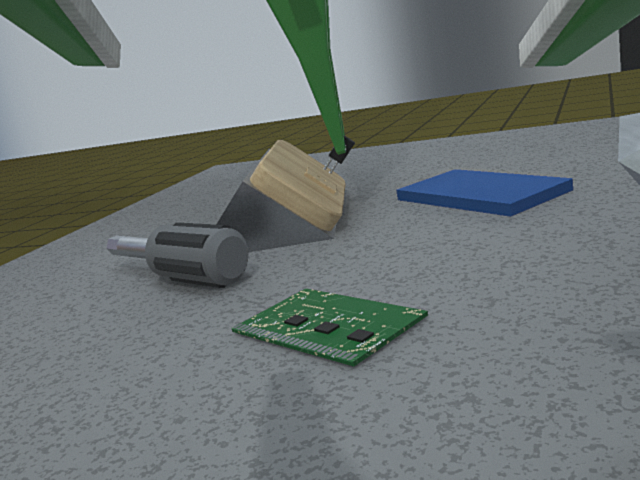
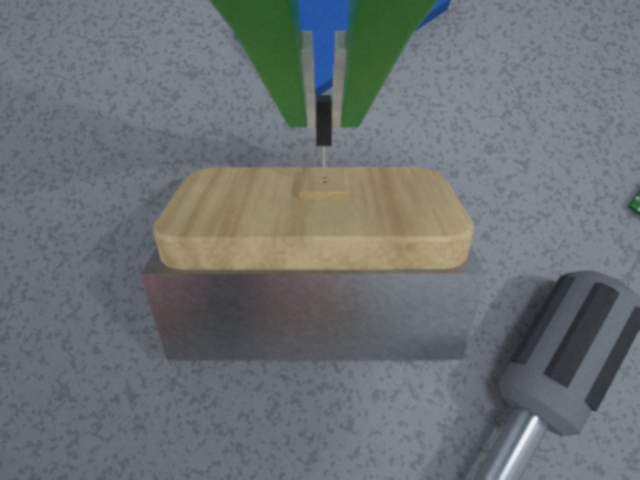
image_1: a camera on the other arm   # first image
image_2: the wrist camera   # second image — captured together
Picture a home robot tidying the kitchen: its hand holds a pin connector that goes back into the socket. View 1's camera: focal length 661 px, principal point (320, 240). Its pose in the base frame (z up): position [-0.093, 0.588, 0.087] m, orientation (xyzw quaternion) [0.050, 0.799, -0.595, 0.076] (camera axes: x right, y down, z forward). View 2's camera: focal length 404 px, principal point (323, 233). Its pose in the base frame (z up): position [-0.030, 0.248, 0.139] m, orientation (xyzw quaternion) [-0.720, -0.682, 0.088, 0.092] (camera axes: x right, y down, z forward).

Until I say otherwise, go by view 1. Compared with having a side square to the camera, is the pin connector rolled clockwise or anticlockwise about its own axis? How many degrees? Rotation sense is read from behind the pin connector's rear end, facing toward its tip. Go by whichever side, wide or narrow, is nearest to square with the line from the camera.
Can't tell exactly from this view: somewhere between 24.0° clockwise and 26.0° anticlockwise. A closer look or another angle would help.
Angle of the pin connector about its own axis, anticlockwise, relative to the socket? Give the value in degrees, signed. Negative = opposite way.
0.0
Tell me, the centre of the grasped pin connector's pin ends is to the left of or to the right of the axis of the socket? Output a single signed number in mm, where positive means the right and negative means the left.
0.1
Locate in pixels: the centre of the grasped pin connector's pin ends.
(327, 171)
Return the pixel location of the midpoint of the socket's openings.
(322, 178)
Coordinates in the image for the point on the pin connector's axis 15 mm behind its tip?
(343, 147)
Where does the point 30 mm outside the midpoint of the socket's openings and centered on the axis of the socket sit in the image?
(353, 129)
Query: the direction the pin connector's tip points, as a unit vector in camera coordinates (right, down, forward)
[-0.54, 0.80, 0.28]
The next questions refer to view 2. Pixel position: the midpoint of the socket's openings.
(323, 179)
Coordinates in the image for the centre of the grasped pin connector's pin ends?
(324, 165)
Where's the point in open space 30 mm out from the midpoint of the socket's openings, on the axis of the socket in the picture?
(323, 79)
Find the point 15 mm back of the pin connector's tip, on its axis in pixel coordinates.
(323, 116)
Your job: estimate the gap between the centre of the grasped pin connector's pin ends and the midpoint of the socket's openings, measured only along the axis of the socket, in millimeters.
4.8 mm
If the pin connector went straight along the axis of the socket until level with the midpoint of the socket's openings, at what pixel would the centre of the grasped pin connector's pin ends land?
(324, 179)
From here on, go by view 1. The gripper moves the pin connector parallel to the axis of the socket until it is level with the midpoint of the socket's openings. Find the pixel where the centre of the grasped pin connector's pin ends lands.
(322, 178)
